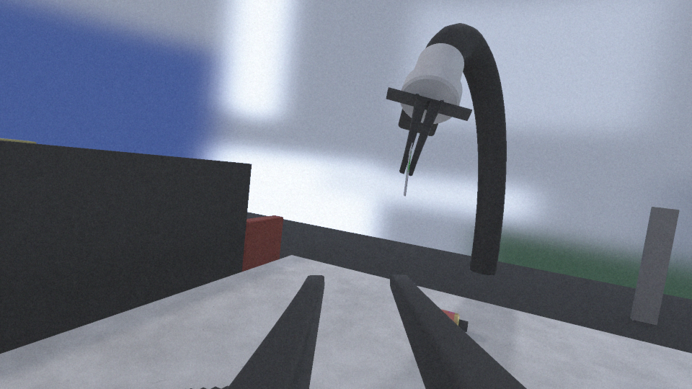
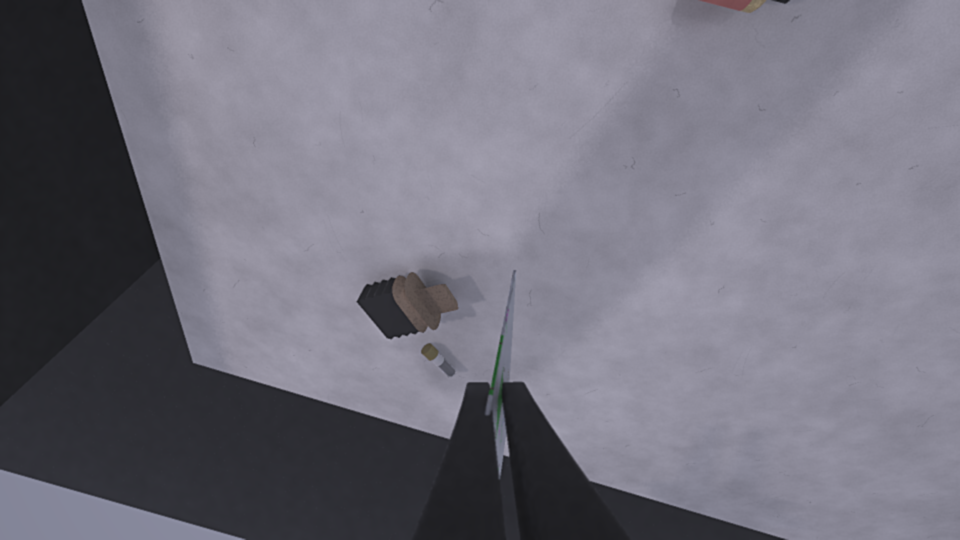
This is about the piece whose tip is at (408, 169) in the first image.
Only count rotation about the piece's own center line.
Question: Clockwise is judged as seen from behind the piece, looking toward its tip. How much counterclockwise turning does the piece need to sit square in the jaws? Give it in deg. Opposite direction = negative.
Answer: +10
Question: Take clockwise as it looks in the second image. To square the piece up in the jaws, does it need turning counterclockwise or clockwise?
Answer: counterclockwise
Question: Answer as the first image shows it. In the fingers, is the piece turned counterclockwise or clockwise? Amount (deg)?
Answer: counterclockwise, 10°
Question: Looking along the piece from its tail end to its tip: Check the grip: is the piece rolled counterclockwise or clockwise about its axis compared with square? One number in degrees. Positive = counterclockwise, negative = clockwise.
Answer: -10
